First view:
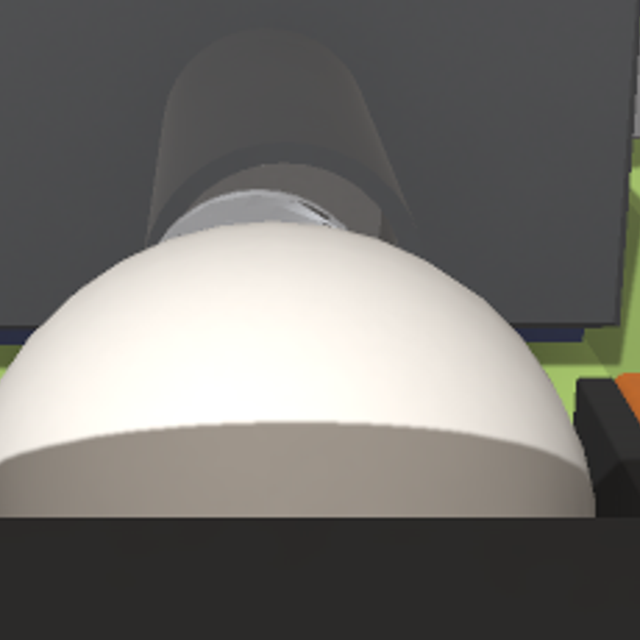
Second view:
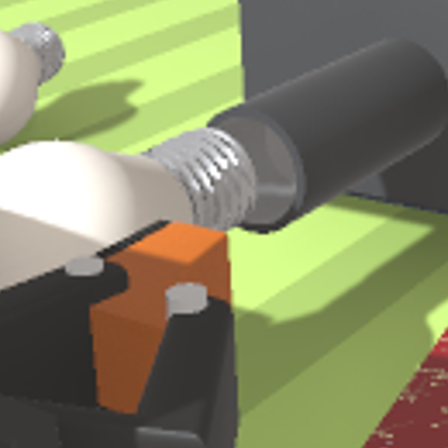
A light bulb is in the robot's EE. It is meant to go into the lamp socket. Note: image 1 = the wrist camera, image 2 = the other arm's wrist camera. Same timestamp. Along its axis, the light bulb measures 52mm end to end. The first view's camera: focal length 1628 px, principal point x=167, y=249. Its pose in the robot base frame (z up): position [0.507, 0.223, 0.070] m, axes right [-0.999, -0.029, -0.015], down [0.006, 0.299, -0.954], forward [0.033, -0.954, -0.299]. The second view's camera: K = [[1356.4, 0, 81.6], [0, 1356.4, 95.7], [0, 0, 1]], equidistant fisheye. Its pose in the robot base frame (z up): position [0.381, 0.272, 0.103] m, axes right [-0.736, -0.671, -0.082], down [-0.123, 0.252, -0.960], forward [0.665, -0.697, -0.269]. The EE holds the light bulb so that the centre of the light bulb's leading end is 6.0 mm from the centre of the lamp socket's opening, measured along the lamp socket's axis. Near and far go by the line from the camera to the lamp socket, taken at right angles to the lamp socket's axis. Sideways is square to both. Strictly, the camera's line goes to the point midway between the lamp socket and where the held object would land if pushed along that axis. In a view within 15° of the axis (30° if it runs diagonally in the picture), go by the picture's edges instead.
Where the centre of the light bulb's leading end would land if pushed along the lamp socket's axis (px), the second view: x=238, y=165
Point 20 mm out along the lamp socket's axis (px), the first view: x=295, y=379
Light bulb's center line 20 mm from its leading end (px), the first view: x=264, y=407
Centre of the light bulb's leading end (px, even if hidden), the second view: x=216, y=176
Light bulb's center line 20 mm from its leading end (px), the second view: x=133, y=217
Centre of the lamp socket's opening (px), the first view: x=283, y=279
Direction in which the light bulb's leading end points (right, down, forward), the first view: [0.03, -0.30, 0.95]

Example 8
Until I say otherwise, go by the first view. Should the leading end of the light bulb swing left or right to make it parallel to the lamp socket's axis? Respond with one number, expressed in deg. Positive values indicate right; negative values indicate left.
0
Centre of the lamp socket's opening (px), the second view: x=249, y=171
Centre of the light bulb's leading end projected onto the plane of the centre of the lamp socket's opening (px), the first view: x=255, y=271

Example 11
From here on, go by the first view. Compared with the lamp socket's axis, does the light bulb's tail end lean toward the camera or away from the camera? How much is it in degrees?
0°
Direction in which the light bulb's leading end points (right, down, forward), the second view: [0.67, -0.25, 0.70]
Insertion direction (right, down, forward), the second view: [0.67, -0.25, 0.70]
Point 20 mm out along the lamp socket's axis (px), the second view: x=170, y=210
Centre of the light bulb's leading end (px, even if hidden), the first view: x=257, y=297
